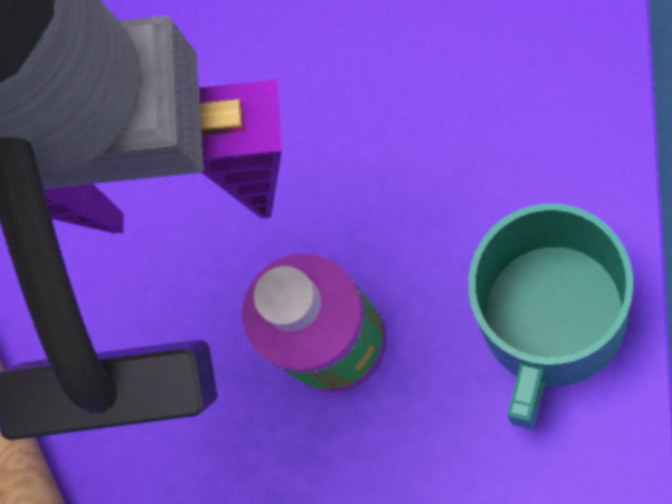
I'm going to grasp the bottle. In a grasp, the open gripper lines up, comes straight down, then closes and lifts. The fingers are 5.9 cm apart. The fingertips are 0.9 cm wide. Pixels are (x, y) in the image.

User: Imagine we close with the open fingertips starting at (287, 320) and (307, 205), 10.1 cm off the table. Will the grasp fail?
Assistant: Yes.
